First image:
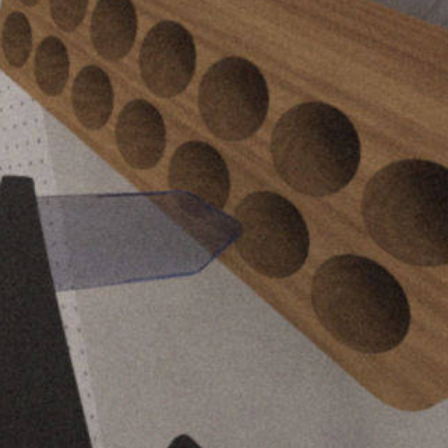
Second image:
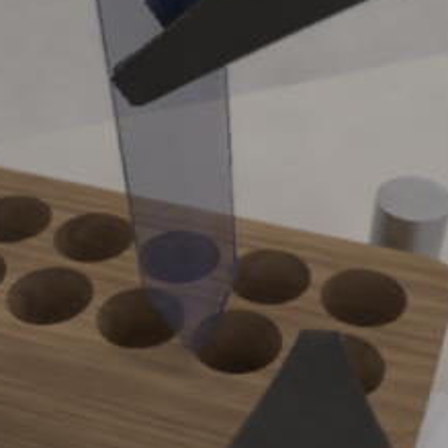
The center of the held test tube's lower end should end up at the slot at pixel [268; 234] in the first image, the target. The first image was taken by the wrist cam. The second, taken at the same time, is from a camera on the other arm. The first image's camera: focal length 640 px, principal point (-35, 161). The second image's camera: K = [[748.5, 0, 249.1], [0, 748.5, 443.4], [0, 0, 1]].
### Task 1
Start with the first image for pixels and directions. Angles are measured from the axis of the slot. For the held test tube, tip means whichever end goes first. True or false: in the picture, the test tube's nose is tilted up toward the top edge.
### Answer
False
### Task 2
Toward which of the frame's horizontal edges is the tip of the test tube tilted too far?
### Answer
Toward the bottom edge
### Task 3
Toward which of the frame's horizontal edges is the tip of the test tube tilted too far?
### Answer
Toward the bottom edge
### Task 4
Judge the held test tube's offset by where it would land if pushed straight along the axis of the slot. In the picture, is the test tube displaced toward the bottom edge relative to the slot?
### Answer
No
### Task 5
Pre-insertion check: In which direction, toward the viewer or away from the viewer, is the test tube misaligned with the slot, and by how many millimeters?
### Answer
Away from the viewer, 10.5 mm
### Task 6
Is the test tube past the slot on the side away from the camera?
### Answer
Yes
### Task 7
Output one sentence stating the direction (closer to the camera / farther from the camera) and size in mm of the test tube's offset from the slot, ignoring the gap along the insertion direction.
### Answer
The test tube is 10.5 mm farther from the camera.
